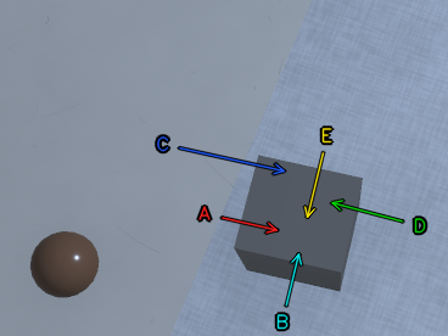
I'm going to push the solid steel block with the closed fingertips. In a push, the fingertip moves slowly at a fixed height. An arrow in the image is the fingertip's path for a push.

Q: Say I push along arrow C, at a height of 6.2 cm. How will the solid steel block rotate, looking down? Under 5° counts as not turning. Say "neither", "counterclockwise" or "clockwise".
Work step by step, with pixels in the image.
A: The push goes from (179, 147) to (284, 171).
In the image, it goes mostly right.
The center of mass is at (301, 226). Projected to the push's height, it's at (299, 216).
The push's line passes above the center of mass.
Pushing right, above the center of mass, turns it clockwise.
Answer: clockwise
